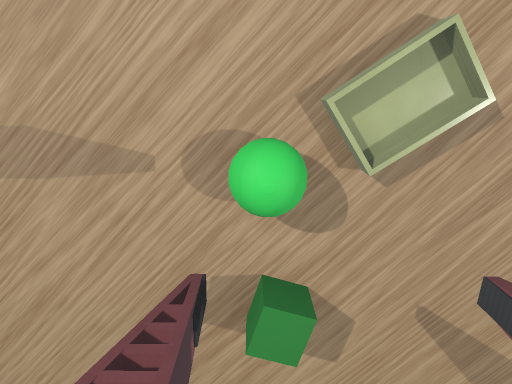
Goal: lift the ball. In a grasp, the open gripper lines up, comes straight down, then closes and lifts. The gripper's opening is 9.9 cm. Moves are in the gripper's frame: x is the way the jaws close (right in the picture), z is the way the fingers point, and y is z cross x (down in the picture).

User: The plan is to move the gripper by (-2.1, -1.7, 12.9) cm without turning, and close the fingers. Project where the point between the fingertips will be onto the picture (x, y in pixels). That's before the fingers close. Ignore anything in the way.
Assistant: (268, 163)

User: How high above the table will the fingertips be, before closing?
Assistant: 3.4 cm

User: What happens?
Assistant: It's held firmly, and lifts cleanly.

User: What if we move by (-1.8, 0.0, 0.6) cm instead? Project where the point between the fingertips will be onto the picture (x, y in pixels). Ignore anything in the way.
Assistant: (291, 280)

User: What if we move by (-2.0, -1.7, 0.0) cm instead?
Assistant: (291, 245)

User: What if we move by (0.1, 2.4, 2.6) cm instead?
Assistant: (326, 304)

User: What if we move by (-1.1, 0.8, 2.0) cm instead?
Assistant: (304, 278)
